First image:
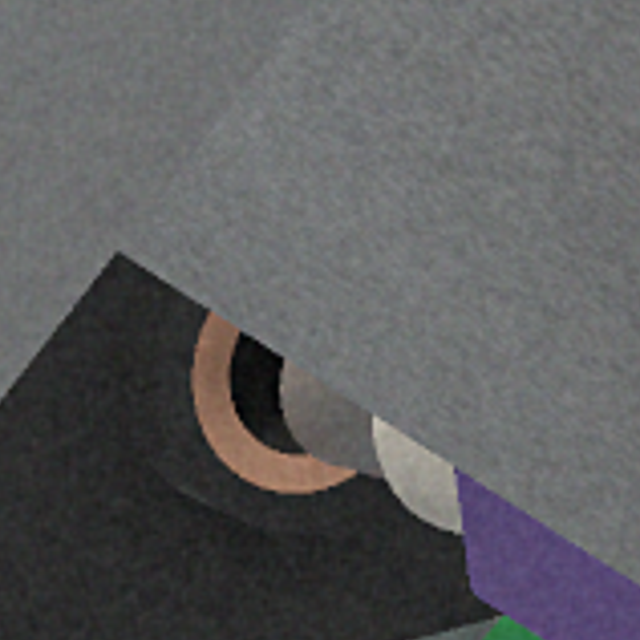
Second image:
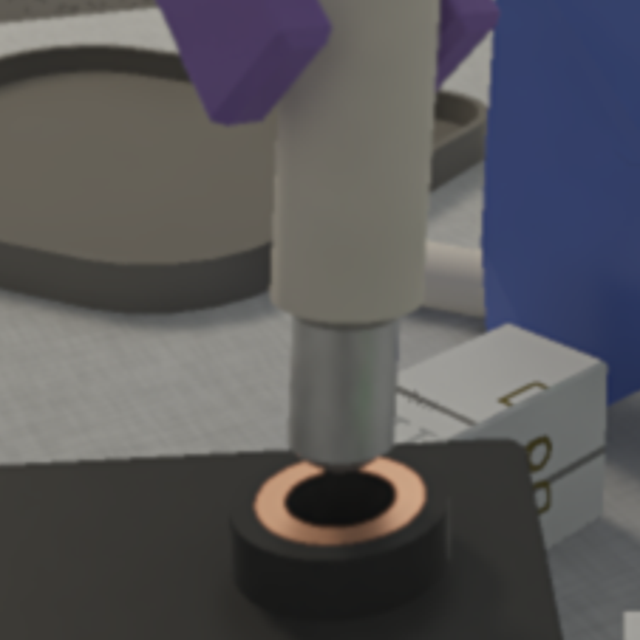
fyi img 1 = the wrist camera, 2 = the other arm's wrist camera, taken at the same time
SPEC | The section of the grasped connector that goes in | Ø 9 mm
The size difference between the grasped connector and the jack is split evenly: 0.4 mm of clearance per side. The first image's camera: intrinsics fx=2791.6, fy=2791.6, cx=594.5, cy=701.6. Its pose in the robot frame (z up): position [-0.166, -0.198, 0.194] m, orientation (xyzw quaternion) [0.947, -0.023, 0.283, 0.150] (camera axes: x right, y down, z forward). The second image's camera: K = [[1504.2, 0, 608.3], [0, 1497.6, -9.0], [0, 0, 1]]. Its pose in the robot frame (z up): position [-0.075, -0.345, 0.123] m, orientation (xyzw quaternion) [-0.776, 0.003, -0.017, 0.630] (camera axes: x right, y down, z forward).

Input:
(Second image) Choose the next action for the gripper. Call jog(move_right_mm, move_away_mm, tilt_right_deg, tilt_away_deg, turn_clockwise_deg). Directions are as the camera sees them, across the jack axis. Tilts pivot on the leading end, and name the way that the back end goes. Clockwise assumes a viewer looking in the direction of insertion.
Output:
jog(0.0, 0.0, -3, -4, 0)
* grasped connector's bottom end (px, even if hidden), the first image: (338, 384)
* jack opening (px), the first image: (305, 371)
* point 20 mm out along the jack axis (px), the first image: (486, 440)
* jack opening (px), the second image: (341, 497)
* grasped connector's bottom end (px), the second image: (340, 455)
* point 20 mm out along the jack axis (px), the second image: (337, 278)
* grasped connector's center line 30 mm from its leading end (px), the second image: (356, 109)
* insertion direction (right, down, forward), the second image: [-0.02, 0.98, 0.21]
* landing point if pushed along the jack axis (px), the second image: (341, 497)
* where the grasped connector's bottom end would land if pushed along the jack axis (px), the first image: (305, 371)
